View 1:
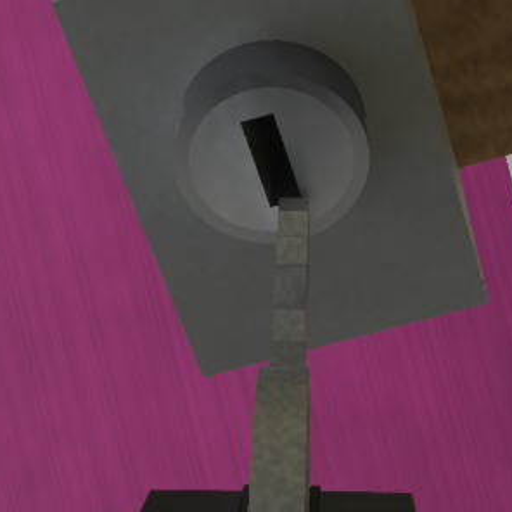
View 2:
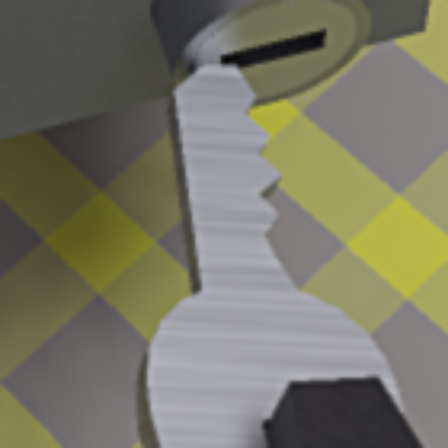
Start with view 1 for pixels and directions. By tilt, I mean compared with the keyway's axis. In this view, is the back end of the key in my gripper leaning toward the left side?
Yes
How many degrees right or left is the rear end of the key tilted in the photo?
2° left.
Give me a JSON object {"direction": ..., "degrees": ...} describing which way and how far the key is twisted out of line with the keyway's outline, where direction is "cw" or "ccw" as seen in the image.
{"direction": "cw", "degrees": 15}
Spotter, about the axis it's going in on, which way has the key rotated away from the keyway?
Clockwise
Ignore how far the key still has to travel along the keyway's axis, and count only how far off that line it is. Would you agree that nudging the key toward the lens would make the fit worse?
No
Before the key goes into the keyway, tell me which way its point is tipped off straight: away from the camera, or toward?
Toward
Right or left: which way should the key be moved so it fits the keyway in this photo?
left
